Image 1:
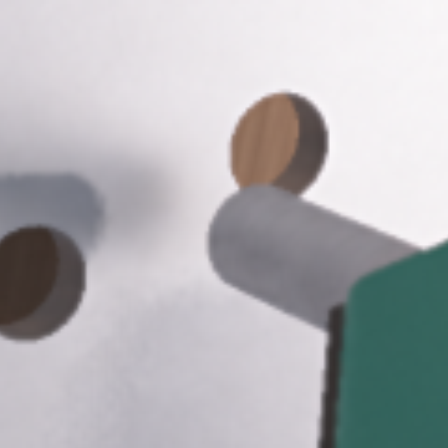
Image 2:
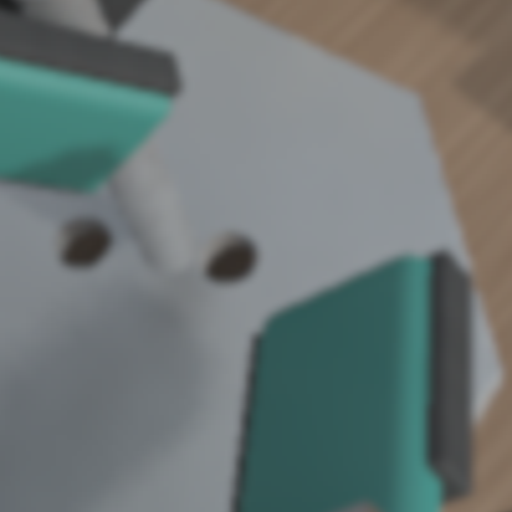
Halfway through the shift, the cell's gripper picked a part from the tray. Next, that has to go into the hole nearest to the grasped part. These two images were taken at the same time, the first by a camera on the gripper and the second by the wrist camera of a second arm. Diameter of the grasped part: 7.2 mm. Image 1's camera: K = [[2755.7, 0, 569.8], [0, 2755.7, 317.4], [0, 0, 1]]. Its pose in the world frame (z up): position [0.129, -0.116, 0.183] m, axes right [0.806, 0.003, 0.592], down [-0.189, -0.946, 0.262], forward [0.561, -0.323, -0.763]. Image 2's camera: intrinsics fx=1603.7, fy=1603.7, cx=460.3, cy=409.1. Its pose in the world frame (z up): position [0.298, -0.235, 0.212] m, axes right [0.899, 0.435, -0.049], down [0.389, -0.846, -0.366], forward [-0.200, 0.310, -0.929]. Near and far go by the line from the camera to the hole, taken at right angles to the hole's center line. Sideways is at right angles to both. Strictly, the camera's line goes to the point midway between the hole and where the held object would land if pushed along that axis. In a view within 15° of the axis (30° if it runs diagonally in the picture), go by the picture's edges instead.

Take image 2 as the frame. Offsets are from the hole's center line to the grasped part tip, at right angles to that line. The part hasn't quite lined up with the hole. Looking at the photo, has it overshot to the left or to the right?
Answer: It has overshot to the left.

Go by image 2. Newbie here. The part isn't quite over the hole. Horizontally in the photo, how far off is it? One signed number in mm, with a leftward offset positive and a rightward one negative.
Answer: +6.4 mm

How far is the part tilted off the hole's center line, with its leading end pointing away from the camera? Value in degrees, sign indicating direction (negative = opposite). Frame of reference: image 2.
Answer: -3

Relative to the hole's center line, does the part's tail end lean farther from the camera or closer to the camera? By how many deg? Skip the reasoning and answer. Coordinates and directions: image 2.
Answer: 3° farther
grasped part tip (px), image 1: [256, 238]
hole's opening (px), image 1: [279, 148]
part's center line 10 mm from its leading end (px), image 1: [330, 271]
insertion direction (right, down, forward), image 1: [-0.59, -0.26, 0.76]
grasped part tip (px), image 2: [170, 249]
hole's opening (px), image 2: [228, 257]
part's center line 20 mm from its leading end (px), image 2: [130, 162]
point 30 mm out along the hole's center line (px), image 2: [180, 138]
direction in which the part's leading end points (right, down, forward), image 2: [0.07, 0.41, 0.91]
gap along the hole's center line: 5.5 mm
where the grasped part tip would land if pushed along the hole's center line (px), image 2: [179, 268]
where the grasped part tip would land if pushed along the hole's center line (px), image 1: [214, 218]

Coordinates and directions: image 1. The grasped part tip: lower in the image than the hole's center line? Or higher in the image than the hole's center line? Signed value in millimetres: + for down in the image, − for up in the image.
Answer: 6.1
